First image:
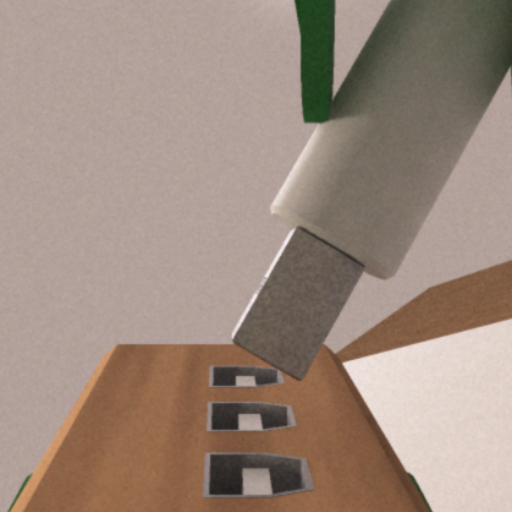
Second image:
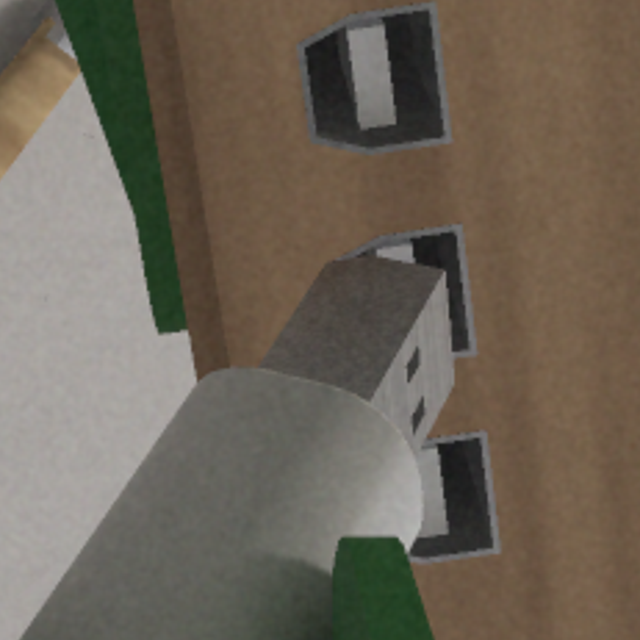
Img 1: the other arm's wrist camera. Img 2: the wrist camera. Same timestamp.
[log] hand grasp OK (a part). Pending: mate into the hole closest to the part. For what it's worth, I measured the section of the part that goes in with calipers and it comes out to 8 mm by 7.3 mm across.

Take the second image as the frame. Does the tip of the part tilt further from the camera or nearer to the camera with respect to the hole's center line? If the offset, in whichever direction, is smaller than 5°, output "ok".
ok
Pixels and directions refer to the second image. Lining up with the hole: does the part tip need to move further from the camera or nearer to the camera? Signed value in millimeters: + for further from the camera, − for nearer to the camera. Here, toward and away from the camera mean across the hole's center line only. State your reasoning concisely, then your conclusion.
The second image: tip at (391, 311), hole at (401, 299)
The first image: tip at (264, 358), hole at (250, 416)
Let g be the gap along the axis, d the offset away from the second image's camera, and s the offset to the right in the second image
s ≈ -0.8 mm
In the second image it looks 0.5 mm out along the axis: 0.51 g + 0.86 d + 0.01 s = 0.5
In the first image it looks 5.1 mm out along the axis: 0.95 g + 0.3 d - 0.05 s = 5.1
Solving: g = 6.3 mm, d = -3.2 mm
So: 3.2
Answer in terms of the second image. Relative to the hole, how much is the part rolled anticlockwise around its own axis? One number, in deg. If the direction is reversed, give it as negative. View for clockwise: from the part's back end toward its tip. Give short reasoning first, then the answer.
Across its tip, its midline runs from (332, 298) to (451, 324)
Matched to the hole, that would run from (333, 301) to (451, 321)
So it's rolled about 3° clockwise
So: -3
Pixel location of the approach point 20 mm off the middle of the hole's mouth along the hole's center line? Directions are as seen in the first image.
(251, 209)
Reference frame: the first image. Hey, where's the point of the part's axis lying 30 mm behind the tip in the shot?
(419, 85)
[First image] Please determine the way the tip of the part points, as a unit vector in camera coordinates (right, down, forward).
[-0.50, 0.86, -0.11]
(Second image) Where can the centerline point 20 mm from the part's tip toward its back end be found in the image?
(241, 564)
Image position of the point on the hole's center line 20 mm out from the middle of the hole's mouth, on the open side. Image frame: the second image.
(459, 501)
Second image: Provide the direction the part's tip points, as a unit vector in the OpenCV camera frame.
[0.46, -0.42, 0.78]
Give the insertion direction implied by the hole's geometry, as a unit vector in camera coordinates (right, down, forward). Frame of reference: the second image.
[-0.03, -0.28, 0.96]
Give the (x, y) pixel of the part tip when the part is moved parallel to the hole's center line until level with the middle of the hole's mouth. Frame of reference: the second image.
(376, 257)
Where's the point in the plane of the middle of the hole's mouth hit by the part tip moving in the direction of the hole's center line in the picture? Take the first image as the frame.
(264, 426)
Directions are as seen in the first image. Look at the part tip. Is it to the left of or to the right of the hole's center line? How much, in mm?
right, 1.3 mm
